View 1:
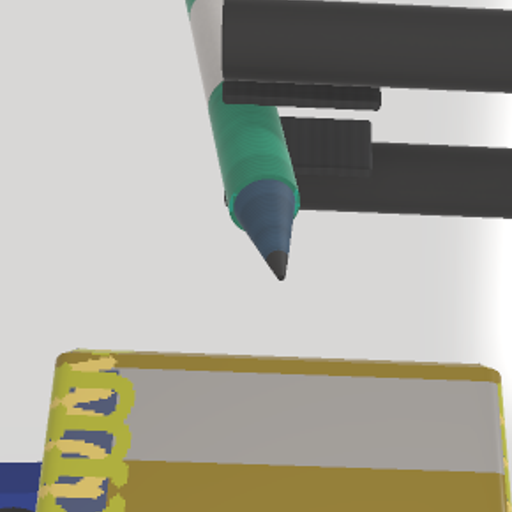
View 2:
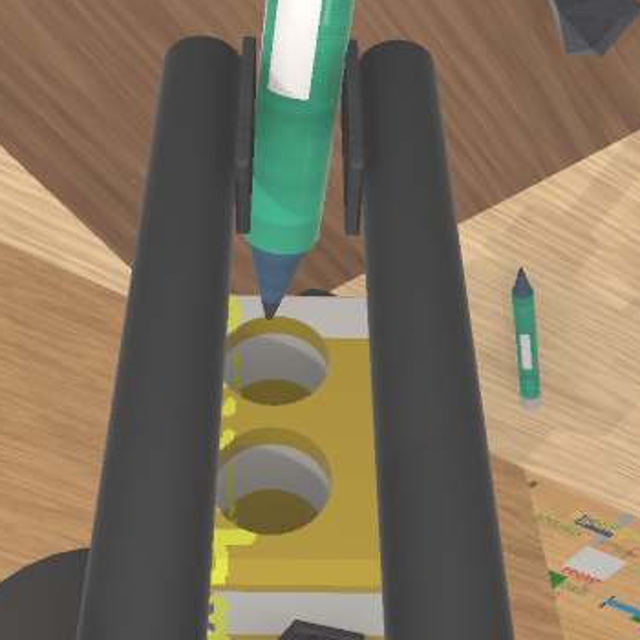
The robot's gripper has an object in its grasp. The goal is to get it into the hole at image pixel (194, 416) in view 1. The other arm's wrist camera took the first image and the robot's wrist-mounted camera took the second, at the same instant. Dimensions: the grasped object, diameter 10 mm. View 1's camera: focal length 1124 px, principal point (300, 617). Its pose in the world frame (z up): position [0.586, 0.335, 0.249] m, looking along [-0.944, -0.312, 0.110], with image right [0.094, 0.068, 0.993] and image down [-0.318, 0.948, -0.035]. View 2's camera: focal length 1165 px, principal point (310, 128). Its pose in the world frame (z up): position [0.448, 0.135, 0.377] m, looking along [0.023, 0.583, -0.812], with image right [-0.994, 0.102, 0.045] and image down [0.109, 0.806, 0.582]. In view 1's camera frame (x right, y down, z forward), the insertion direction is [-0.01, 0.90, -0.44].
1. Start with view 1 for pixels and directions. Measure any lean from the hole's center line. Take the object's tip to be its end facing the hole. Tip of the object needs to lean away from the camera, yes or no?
Yes

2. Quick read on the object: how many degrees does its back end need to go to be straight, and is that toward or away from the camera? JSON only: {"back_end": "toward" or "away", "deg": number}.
{"back_end": "toward", "deg": 6}

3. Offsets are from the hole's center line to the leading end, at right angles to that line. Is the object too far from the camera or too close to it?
Too close to the camera, by 1.0 mm.

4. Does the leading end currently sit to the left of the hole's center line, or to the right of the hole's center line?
Right

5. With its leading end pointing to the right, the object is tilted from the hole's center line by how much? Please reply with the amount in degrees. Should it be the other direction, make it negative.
10

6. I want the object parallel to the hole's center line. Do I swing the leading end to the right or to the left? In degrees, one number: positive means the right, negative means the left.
-10
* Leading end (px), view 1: (281, 277)
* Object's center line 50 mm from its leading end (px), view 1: (229, 52)
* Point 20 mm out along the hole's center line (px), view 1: (202, 290)
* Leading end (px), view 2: (268, 317)
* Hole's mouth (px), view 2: (274, 359)
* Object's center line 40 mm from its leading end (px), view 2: (303, 53)
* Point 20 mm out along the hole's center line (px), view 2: (275, 271)
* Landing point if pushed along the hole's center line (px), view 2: (268, 415)
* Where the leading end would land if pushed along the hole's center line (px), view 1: (278, 415)

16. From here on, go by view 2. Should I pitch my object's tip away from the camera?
Yes.

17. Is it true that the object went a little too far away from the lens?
No
